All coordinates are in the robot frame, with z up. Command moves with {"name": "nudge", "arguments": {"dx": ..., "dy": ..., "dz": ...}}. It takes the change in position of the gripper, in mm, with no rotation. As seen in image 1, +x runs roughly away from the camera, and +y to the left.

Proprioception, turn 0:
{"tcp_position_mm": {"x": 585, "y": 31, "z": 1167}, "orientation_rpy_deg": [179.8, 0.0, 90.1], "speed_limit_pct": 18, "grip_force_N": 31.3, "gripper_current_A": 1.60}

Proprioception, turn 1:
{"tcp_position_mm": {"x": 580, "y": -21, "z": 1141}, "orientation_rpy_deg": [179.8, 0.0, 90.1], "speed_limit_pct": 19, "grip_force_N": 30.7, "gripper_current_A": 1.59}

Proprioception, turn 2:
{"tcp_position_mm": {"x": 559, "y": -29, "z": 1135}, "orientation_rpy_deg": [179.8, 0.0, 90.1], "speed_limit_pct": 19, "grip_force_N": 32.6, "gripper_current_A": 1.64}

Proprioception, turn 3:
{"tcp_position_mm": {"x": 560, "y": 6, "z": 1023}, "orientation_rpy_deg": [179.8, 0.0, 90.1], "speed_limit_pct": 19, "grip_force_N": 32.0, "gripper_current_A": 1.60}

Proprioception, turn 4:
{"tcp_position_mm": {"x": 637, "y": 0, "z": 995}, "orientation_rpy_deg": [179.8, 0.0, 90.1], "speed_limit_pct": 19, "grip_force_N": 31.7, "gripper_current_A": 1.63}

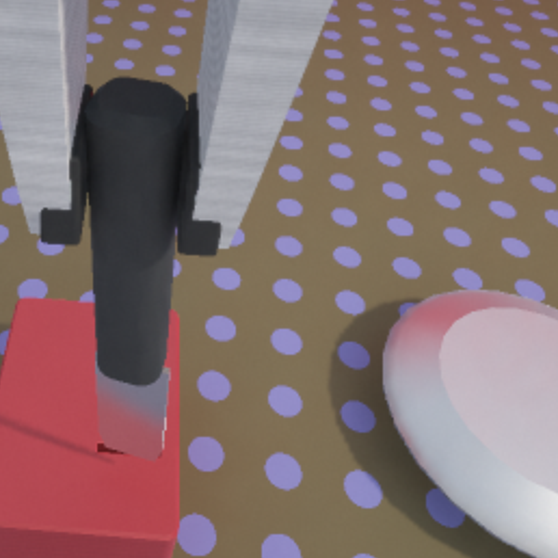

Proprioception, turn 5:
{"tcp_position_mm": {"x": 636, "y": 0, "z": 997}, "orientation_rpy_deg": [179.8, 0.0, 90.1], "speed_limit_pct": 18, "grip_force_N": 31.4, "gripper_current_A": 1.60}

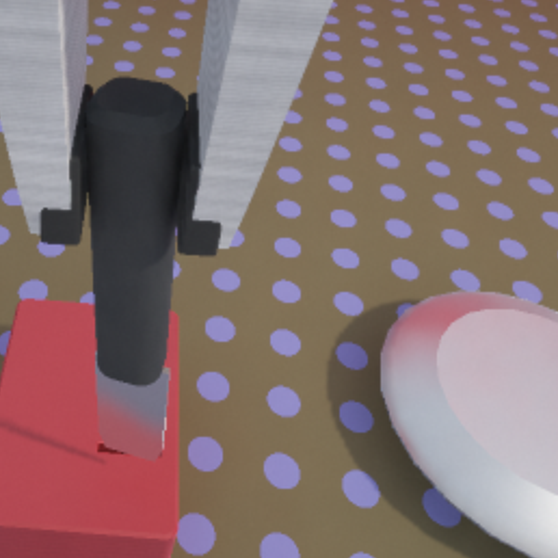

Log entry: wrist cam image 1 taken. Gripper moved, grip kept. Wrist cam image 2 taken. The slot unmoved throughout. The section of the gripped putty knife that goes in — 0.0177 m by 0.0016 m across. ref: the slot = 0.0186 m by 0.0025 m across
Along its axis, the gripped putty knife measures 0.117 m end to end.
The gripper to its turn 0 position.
{"name": "nudge", "arguments": {"dx": -51, "dy": 31, "dz": 170}}
